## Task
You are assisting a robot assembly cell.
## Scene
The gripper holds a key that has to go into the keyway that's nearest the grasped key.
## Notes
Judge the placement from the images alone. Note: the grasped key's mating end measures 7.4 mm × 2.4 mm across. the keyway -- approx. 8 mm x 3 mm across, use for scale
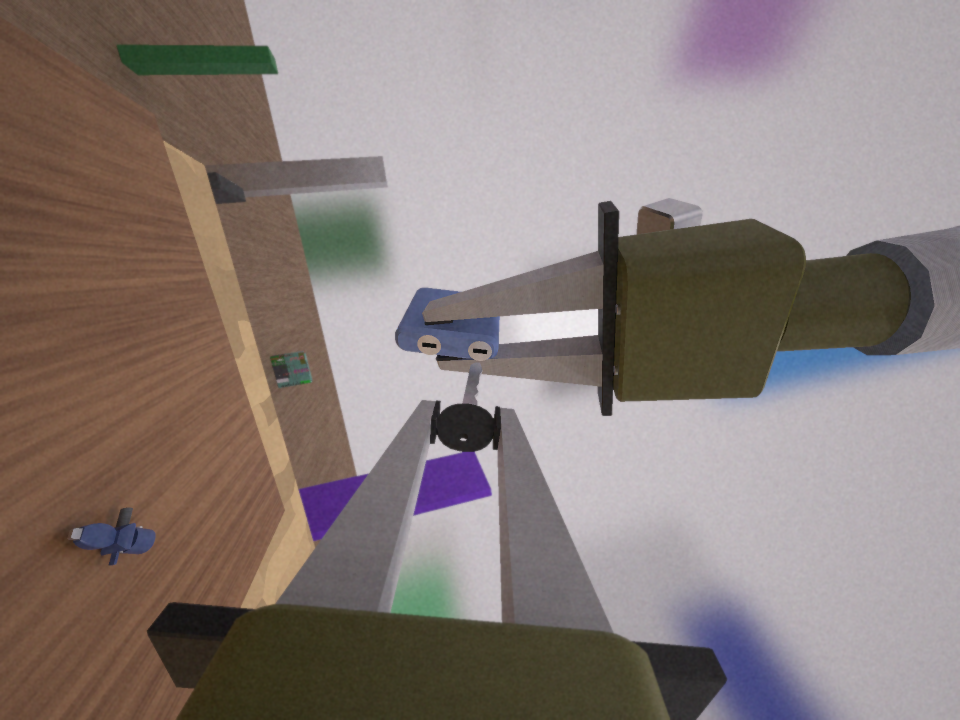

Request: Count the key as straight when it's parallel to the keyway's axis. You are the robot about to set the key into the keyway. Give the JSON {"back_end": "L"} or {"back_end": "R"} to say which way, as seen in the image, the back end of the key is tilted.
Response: {"back_end": "L"}
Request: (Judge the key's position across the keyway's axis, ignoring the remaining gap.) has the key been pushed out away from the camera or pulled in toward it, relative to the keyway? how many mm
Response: pushed out away from the camera, 4.6 mm
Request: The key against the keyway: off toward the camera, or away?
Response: away
